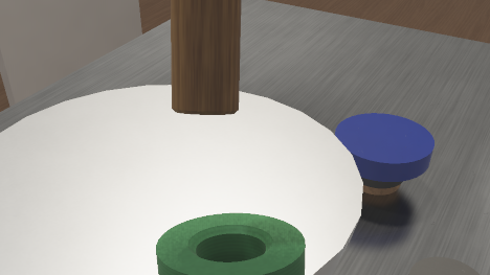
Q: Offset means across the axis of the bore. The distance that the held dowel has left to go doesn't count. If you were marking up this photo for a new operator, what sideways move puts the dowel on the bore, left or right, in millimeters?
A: Right, 2.6 mm
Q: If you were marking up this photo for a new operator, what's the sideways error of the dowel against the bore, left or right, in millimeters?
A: Left, 2.6 mm
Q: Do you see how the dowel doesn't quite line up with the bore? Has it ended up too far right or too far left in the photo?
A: It's ended up too far left.
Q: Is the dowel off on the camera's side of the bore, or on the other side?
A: the other side
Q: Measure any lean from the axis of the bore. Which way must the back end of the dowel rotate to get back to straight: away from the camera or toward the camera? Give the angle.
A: Toward the camera, 9°
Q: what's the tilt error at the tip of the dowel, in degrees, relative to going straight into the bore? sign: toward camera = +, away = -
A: +9°
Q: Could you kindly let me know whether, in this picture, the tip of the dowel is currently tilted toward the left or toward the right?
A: The tip is tilted toward the left.
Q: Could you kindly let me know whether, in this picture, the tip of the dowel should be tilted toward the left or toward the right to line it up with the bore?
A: The tip should be tilted toward the right.
